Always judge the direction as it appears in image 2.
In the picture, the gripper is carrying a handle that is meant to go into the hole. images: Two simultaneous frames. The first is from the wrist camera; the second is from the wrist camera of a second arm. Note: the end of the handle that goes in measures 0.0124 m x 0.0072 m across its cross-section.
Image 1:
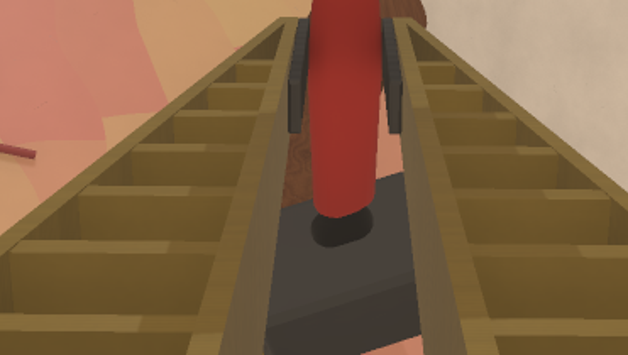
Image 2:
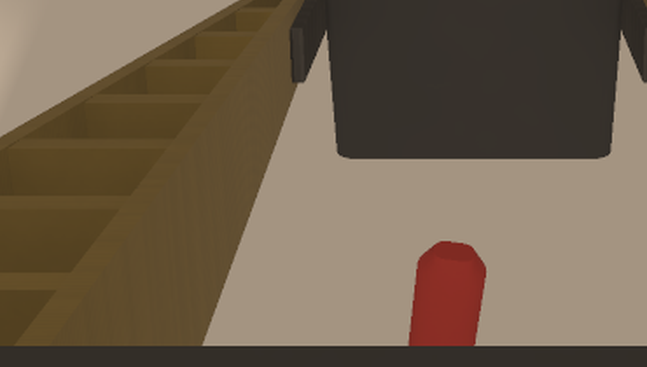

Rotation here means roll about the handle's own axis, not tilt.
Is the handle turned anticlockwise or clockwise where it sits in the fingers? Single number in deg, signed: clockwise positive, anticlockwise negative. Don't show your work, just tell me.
21
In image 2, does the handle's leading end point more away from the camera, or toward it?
Toward
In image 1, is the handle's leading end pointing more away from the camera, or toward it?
Away
